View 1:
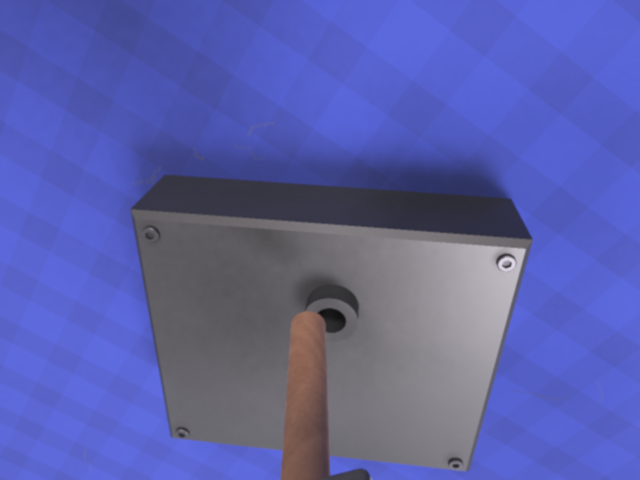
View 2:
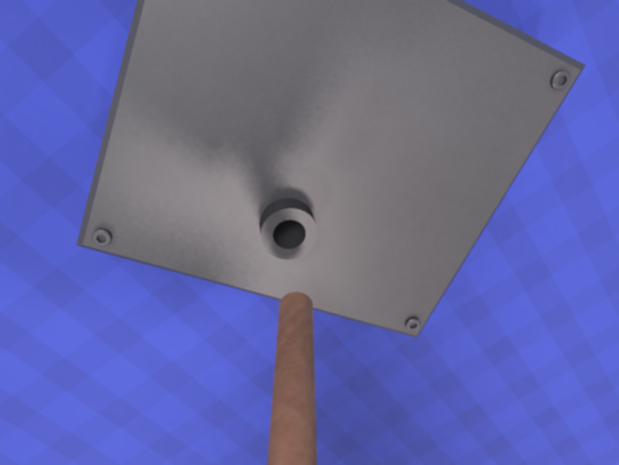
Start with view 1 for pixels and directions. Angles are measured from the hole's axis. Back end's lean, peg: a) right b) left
a

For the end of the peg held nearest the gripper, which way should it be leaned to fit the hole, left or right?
left

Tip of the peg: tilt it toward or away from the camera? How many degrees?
Toward, 3°

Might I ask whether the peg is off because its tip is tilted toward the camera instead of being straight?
No

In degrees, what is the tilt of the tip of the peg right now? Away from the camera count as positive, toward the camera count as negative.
+3°

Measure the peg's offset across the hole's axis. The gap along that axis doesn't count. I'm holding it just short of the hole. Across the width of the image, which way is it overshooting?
To the left.

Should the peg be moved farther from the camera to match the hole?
Yes
